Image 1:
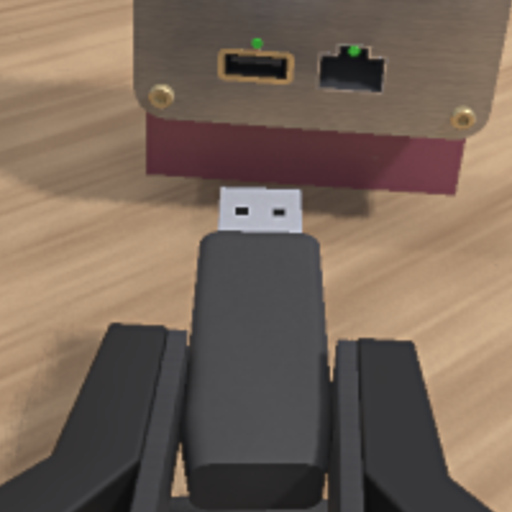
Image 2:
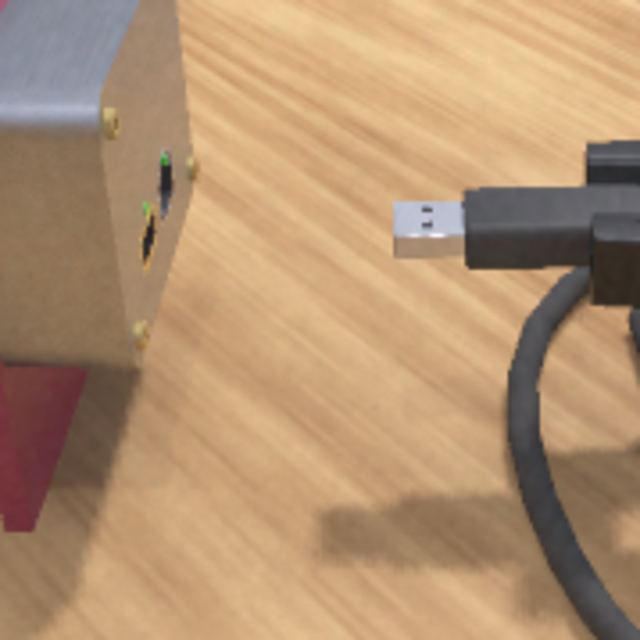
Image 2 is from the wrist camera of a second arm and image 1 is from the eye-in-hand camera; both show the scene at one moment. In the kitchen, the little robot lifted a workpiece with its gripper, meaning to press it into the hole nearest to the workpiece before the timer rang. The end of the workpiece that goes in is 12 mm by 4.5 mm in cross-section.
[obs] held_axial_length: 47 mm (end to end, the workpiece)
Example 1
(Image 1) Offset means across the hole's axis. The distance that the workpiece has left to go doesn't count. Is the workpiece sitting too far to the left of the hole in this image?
No

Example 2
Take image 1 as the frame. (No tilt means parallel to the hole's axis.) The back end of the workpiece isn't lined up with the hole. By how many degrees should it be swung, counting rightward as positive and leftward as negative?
-3°

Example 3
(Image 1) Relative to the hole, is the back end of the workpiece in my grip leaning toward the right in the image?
Yes

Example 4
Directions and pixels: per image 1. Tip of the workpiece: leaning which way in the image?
Left
